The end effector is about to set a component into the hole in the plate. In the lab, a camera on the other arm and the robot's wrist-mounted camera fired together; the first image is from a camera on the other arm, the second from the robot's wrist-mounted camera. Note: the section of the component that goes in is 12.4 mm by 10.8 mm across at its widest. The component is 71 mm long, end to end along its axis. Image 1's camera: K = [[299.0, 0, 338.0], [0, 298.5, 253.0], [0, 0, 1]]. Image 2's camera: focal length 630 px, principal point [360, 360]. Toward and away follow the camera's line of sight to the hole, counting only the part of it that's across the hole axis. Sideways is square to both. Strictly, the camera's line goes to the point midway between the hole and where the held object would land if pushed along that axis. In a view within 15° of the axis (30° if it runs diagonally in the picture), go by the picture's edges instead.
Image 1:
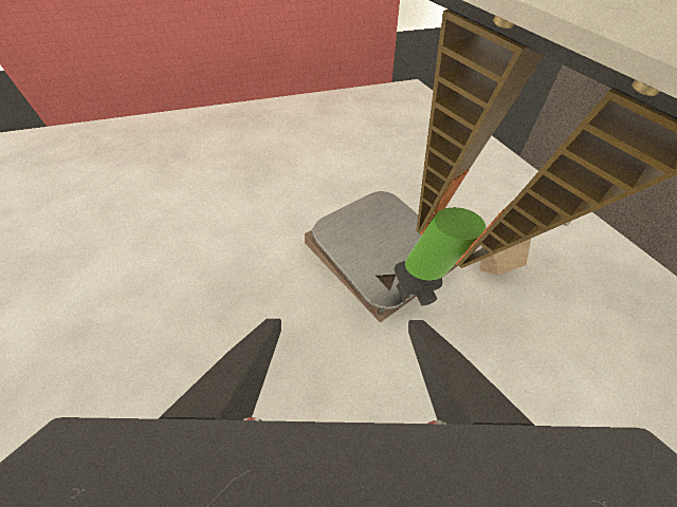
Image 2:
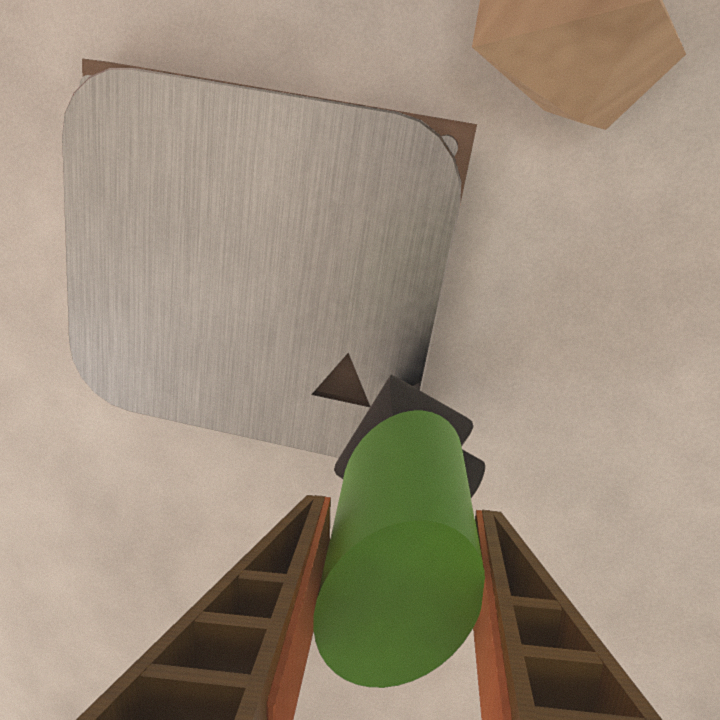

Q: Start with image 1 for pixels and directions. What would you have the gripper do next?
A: Tilt the component's back end 6° to the left and 3° nearer to the camera, pivoting on its tip. Twist it 20° anticlockwise, as seen from its back end. Move the component 14 mm to the left and 7 mm further from the camera. Then slide it straight in.
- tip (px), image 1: [404, 293]
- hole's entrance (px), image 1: [387, 280]
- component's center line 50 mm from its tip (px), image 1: [439, 249]
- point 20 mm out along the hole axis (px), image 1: [393, 264]
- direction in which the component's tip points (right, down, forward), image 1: [-0.19, 0.57, 0.80]
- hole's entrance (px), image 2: [343, 385]
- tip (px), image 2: [403, 406]
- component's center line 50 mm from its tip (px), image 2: [400, 519]
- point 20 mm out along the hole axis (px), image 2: [325, 422]
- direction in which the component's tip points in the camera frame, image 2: [0.08, -0.29, 0.95]
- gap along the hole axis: 5 mm
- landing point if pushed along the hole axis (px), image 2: [405, 398]
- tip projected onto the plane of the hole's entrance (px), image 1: [402, 296]
